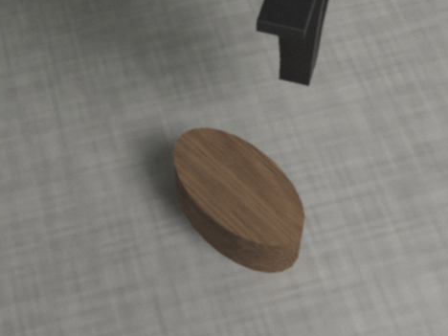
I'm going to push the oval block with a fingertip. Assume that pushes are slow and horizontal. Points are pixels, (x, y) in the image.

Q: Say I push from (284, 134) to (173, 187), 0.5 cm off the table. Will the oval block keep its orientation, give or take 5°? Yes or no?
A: No
